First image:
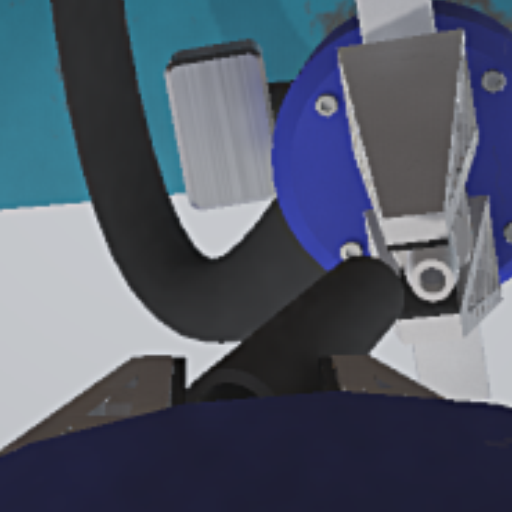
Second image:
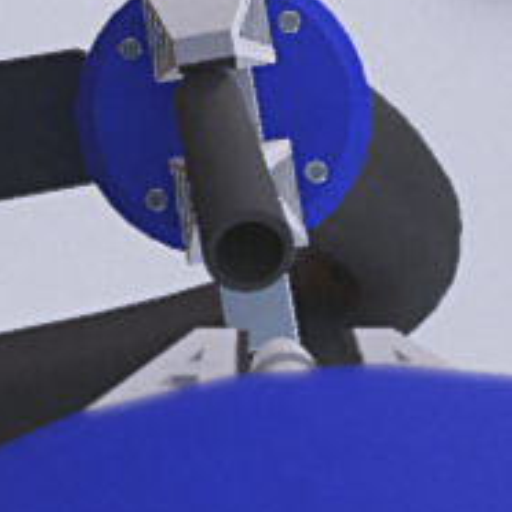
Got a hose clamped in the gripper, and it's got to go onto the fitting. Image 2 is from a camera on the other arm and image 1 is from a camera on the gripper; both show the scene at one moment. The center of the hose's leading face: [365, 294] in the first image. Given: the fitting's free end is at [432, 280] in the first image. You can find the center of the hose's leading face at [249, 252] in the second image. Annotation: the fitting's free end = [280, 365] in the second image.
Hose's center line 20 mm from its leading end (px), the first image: [327, 331]
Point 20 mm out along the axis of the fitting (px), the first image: [433, 320]
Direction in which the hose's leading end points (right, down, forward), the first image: [0.36, -0.07, 0.93]
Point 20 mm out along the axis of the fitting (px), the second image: [265, 303]
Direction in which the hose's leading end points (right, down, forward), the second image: [0.14, 0.33, -0.93]
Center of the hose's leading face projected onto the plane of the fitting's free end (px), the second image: [257, 287]
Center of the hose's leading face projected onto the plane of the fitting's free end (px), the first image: [369, 270]
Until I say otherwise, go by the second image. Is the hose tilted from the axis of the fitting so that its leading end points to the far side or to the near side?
Far side
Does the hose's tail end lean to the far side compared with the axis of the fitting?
No
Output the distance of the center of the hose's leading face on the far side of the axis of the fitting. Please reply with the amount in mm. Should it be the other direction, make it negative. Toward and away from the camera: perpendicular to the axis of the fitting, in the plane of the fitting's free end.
-9.6
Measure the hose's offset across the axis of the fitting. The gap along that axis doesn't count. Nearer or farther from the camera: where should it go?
farther
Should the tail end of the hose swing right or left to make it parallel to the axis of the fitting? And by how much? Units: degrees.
1 degree right
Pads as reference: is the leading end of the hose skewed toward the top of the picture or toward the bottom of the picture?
Down
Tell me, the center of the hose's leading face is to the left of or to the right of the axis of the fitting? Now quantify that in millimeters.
0.5 mm left
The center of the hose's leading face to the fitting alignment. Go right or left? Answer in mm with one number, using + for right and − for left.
0.5
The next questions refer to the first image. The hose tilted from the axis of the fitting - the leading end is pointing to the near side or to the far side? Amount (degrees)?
1 degree to the far side
